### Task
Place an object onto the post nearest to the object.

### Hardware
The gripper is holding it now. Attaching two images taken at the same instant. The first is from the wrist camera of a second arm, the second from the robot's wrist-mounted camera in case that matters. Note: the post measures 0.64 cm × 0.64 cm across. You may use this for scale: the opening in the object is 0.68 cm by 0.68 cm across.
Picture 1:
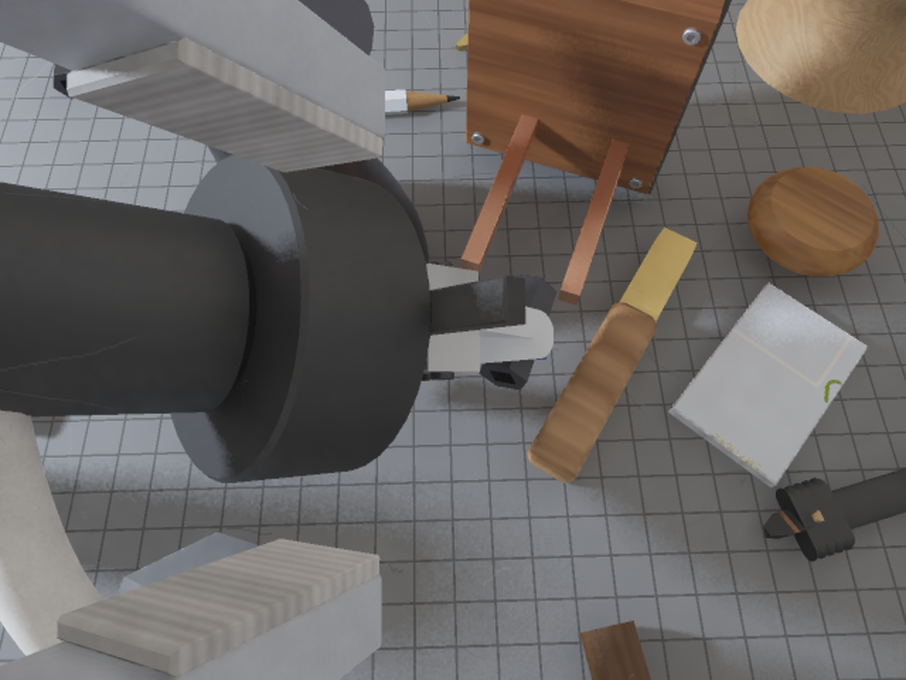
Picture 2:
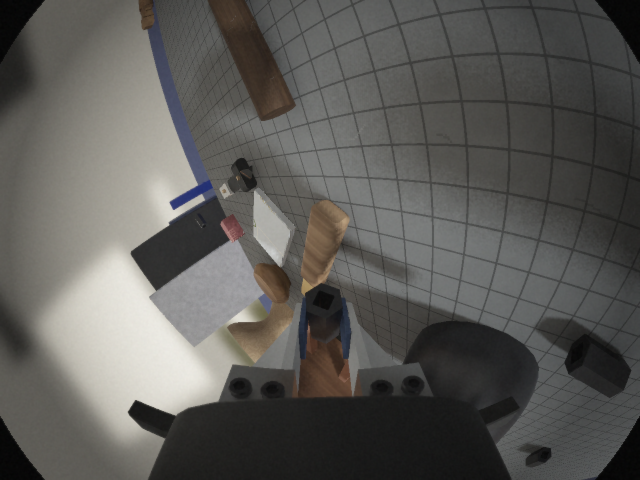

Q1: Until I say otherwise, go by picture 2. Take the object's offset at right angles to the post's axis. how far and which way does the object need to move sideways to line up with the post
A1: 8.0 mm left
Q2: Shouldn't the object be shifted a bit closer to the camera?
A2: No
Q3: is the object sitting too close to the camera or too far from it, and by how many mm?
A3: too close to the camera, 8.0 mm
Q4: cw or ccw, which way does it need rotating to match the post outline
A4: cw
